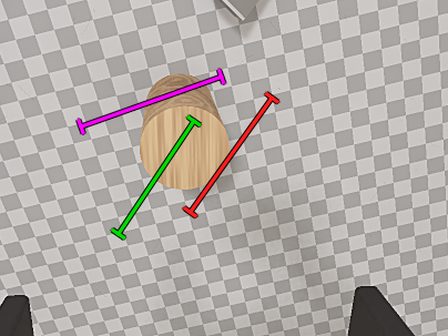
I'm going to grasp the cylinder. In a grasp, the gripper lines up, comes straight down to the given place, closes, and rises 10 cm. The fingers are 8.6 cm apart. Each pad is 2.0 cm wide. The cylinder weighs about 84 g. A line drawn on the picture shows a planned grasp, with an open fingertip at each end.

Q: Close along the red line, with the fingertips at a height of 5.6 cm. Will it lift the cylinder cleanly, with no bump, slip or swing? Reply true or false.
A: false
